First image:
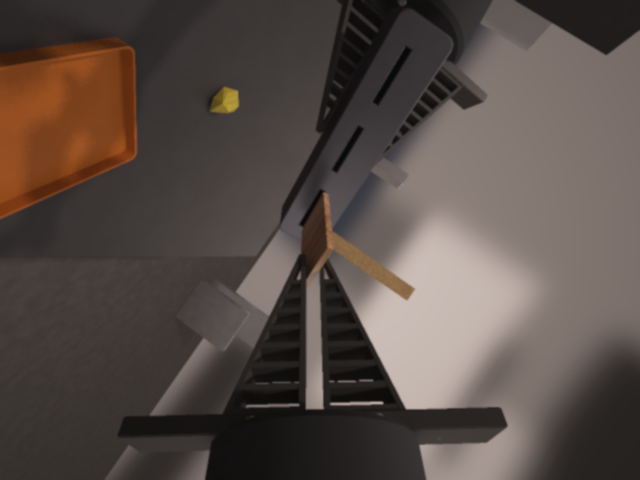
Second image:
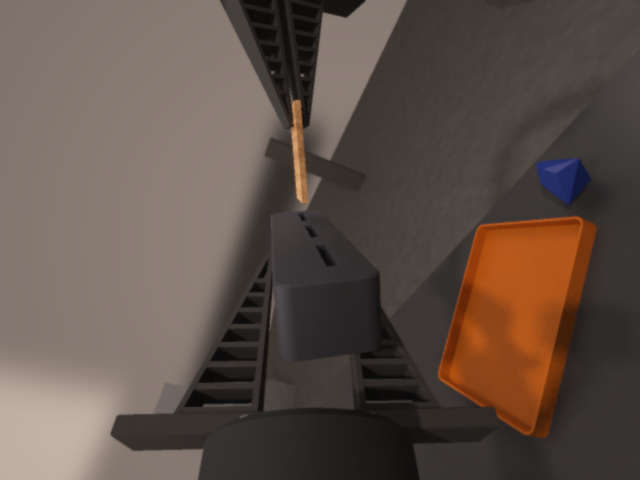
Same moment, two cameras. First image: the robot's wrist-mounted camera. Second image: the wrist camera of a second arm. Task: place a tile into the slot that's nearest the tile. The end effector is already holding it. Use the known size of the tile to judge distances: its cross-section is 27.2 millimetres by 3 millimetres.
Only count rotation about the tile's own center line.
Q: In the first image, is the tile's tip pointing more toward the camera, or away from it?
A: Away
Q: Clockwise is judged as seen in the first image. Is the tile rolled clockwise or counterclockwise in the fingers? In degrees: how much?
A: 27.2° clockwise
